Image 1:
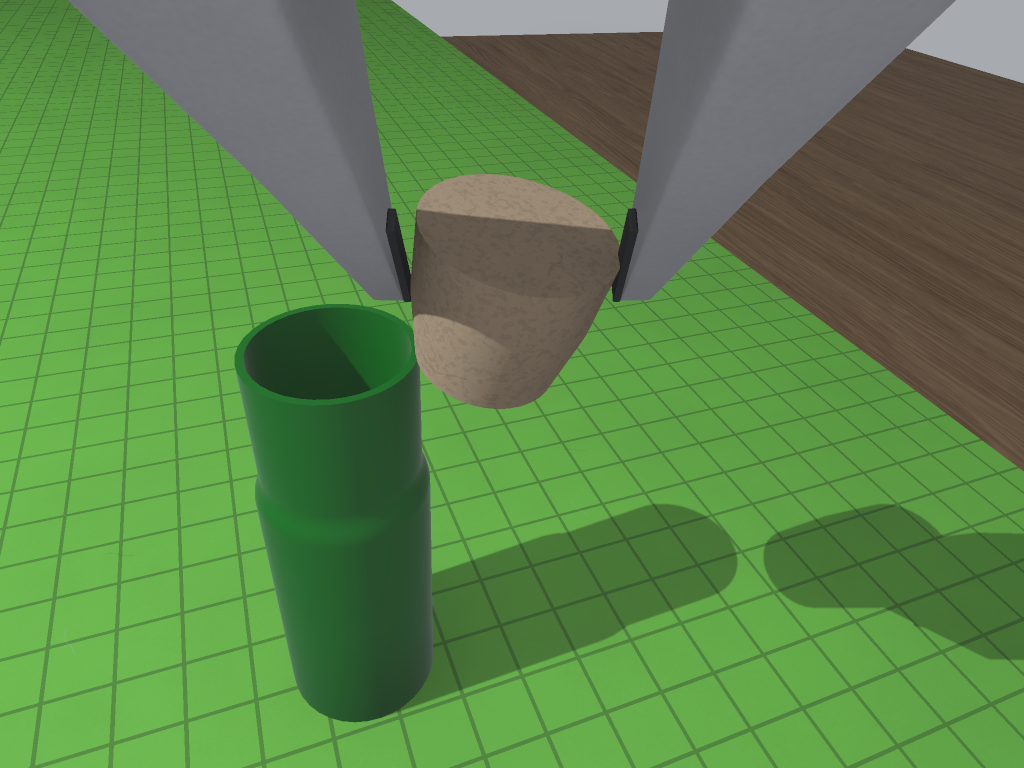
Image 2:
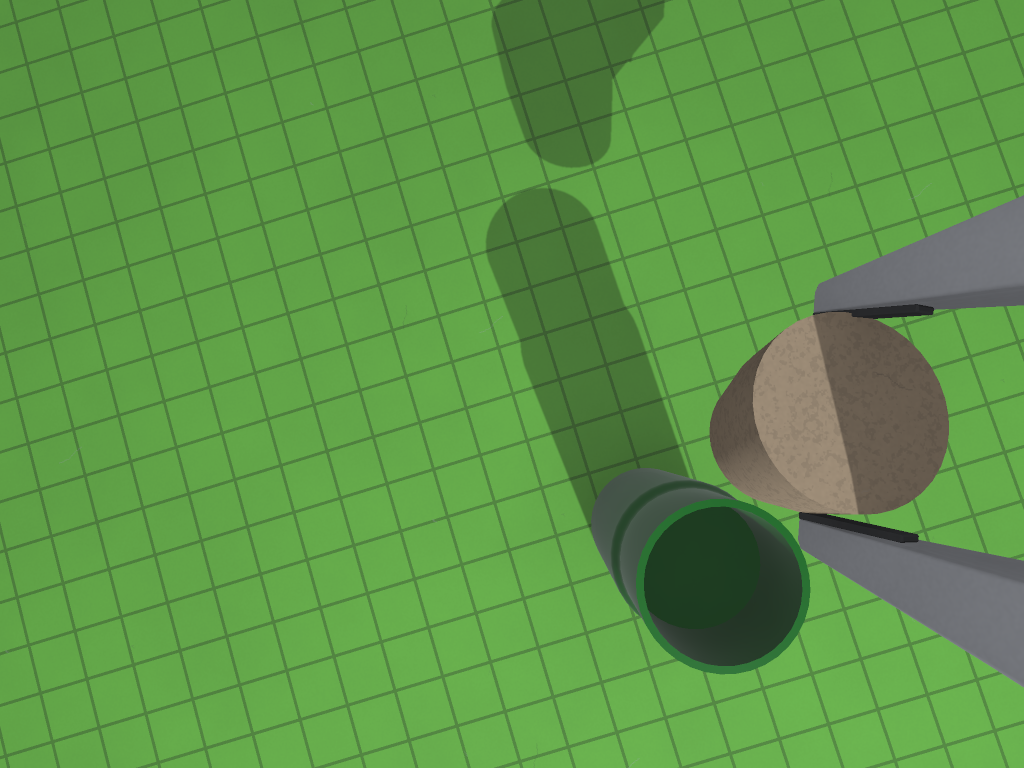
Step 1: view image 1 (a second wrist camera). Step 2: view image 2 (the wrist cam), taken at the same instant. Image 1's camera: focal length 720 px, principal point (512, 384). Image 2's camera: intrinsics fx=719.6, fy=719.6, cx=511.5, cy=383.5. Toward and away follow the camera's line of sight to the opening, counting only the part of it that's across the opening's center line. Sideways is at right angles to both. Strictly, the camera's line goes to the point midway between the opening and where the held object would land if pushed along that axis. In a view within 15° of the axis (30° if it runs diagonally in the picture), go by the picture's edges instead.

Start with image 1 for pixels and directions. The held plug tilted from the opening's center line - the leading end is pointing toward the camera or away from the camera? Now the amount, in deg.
away, 9°

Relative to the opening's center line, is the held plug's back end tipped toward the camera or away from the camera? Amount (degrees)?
toward, 9°

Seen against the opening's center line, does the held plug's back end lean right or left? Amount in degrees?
right, 9°

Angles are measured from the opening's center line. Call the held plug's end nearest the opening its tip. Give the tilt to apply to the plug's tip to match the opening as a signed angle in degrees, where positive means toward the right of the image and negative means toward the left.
+9°

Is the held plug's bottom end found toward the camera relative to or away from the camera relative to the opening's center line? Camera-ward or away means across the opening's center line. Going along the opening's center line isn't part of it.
toward
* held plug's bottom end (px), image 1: (485, 356)
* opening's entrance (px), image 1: (329, 349)
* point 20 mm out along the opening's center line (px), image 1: (318, 255)
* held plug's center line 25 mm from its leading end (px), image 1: (517, 243)
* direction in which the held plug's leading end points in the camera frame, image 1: [-0.23, 0.69, 0.68]
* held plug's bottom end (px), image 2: (772, 437)
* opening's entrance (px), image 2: (722, 585)
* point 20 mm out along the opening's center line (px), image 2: (752, 609)
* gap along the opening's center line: 4.7 mm
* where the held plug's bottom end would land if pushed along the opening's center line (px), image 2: (765, 437)
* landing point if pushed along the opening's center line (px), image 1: (484, 377)
